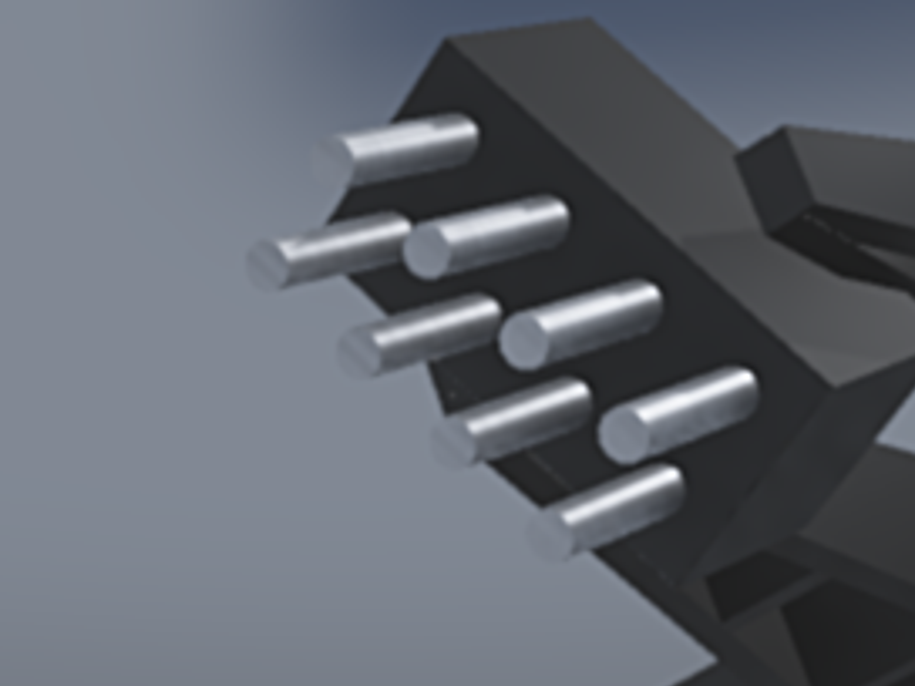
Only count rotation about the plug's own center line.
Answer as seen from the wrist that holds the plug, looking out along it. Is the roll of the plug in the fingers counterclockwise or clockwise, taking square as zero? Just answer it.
clockwise

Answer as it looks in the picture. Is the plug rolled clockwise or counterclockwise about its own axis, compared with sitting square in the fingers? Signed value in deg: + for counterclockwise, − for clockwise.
20

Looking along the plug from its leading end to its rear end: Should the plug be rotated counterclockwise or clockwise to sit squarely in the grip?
clockwise

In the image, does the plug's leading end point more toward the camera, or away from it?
toward

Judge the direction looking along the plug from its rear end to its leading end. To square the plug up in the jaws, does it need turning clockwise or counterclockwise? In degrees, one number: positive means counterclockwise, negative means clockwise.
20
